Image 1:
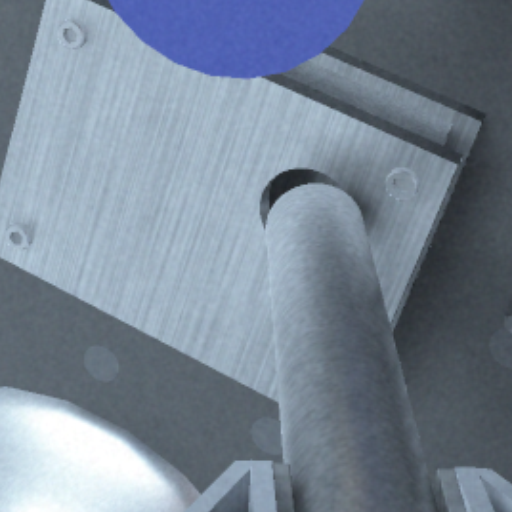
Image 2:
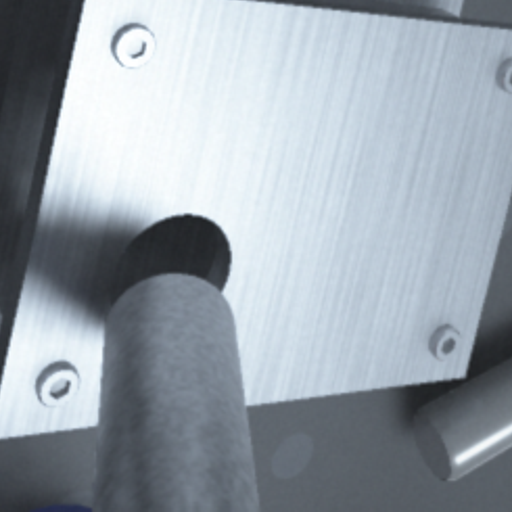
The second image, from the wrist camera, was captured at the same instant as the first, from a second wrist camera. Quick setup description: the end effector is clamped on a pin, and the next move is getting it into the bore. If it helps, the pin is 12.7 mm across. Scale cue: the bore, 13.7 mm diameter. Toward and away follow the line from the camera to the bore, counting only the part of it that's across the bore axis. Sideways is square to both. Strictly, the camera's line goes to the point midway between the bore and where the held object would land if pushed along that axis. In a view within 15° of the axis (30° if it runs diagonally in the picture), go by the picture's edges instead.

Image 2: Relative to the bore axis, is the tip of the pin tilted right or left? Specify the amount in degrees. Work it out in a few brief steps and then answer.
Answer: Tip at (169, 324)
10 mm back along its center line: (172, 395)
If it were straight, that would be at (213, 385)
The difference has a component of 39.2 px left
At about 12.03 px/mm, that's 39.2 / 12.03 = 3.3 mm
Its back end leans asin(3.3 / 10) = 19° that way, so its tip points right
Answer: right, 19°

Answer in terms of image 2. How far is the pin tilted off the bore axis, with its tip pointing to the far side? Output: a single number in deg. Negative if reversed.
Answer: 11

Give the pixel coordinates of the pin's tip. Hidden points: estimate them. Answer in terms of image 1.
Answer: (313, 224)

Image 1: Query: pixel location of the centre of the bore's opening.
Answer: (306, 215)

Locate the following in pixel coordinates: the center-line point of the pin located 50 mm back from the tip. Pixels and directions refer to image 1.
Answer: (354, 467)

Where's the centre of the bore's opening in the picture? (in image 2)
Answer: (172, 275)

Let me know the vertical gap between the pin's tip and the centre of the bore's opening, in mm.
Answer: 5.3 mm

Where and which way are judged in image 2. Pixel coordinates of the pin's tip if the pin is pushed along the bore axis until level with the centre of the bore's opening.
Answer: (149, 296)

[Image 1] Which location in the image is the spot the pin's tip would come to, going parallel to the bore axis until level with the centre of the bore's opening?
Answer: (325, 208)

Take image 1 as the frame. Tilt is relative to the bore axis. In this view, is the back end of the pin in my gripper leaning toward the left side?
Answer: No

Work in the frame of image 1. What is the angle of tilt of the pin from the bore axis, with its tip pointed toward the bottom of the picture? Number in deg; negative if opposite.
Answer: -1
